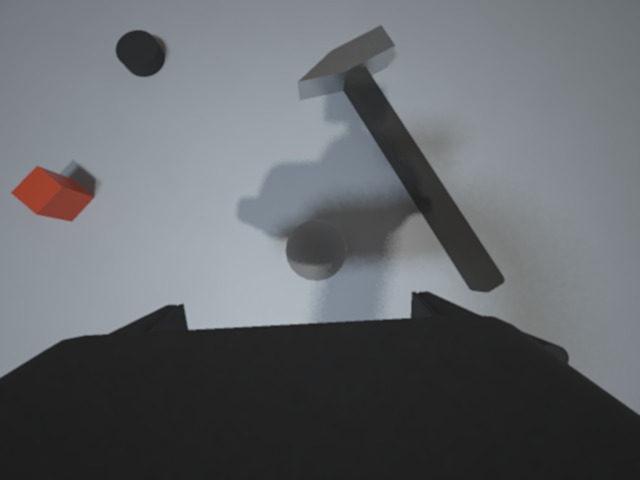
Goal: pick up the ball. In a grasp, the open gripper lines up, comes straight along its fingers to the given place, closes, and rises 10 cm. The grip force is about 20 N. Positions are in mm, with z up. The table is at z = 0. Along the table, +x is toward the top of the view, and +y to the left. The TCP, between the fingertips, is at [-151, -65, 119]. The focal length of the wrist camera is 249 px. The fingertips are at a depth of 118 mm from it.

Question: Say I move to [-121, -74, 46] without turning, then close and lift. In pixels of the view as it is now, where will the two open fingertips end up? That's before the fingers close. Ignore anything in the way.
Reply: [250, 260] and [385, 253]

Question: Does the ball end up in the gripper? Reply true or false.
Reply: false

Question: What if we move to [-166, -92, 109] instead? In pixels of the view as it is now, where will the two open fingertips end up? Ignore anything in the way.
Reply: [248, 344] and [456, 333]

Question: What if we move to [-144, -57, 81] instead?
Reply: [206, 296] and [374, 287]
